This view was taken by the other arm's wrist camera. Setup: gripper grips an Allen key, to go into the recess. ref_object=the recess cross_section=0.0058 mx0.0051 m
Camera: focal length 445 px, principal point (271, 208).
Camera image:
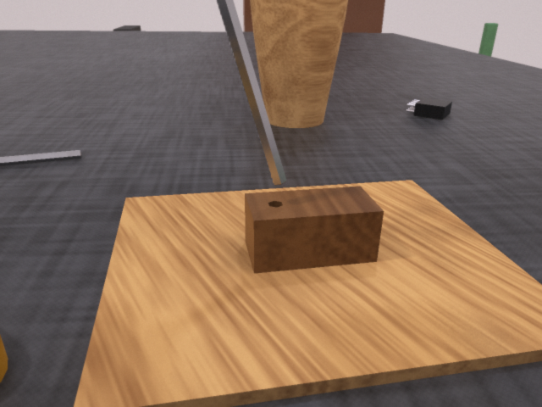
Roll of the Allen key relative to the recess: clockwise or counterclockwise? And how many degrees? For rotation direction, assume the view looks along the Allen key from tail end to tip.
Hard to tell from this view: probably between 5° clockwise and 26° counterclockwise. A closer look or another angle would help.

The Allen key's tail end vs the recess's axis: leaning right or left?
Left

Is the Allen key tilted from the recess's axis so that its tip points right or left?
Right

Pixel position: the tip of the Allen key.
(280, 182)

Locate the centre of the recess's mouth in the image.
(275, 204)

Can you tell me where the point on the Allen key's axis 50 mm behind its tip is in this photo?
(236, 38)

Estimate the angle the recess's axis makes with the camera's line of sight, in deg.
65°

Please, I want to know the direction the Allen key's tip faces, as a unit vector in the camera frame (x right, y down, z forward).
[0.28, 0.86, 0.42]

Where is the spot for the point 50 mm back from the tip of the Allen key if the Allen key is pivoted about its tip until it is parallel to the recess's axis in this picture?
(283, 31)

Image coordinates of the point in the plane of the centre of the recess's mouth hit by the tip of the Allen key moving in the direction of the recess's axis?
(279, 203)
